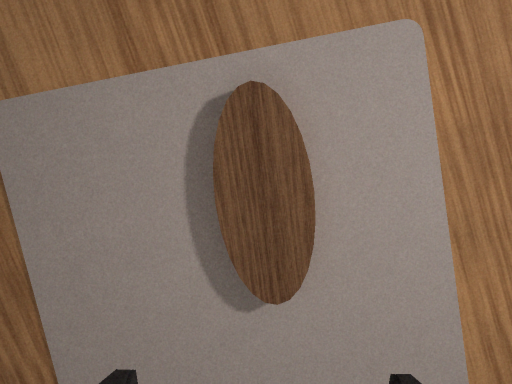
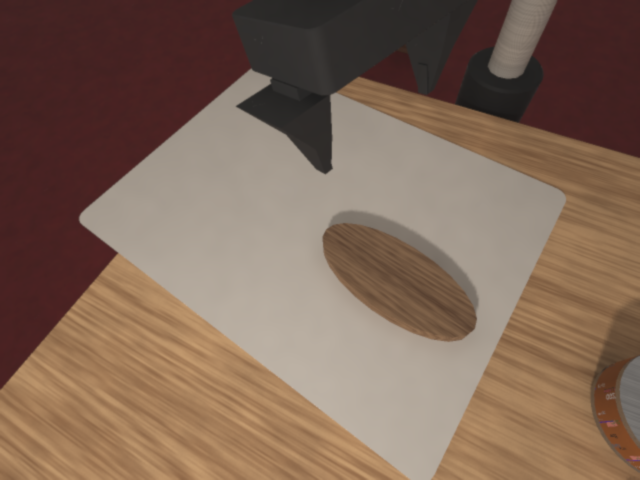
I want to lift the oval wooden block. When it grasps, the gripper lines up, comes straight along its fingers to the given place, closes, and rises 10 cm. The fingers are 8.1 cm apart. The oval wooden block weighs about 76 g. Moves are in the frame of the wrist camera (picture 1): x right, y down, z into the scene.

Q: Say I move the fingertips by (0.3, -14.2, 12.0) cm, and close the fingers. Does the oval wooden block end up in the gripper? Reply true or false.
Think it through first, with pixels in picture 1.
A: Open fingertips: (199, 62) and (327, 63)
Their height above the table: 2.8 cm
Way in: clear.
Between the pads: nothing. They close 4.9 cm to the side of it.
Answer: false
